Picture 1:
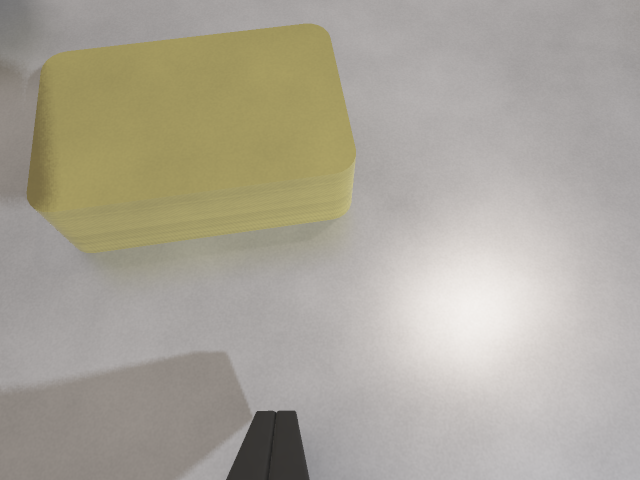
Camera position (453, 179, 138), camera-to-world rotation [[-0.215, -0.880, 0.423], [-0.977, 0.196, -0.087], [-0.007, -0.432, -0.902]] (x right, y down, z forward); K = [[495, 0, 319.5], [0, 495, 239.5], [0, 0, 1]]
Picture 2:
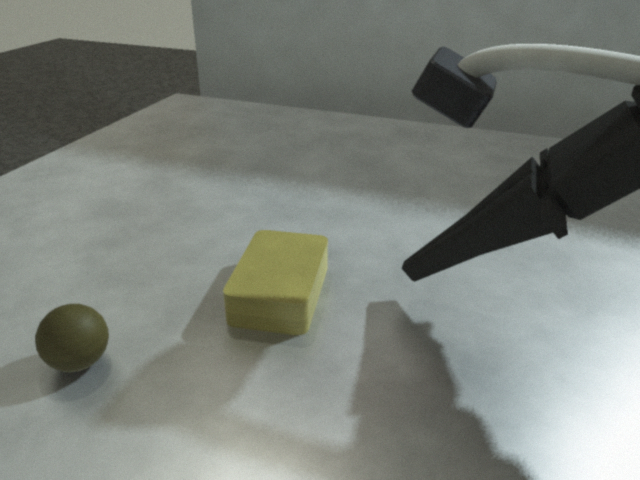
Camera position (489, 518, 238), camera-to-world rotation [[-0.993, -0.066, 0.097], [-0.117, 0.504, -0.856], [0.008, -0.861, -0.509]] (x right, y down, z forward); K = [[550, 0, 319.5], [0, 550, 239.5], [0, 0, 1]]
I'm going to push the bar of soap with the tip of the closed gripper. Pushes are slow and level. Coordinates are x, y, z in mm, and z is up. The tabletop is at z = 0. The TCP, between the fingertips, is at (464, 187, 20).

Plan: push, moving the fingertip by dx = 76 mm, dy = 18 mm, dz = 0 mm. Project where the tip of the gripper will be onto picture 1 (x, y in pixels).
(167, 169)

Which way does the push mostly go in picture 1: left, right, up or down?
up

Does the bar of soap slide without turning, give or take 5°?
No.
